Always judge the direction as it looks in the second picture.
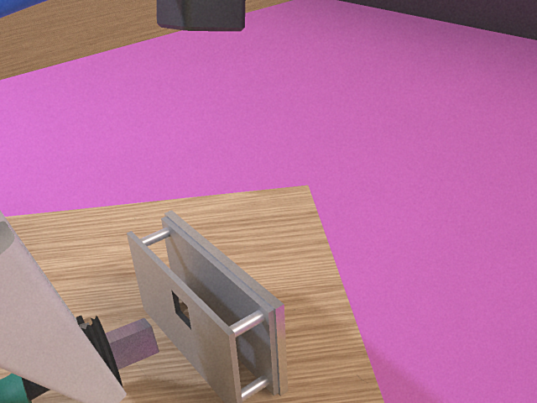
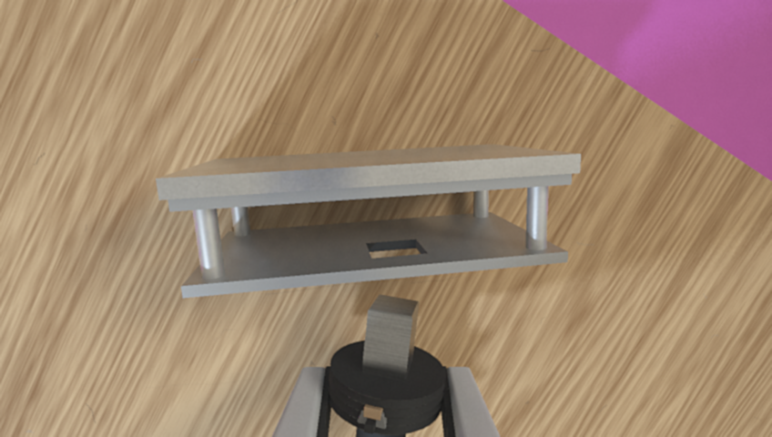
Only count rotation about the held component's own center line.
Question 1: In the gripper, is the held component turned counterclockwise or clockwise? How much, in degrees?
13° clockwise
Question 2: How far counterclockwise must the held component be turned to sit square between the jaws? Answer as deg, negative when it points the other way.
13
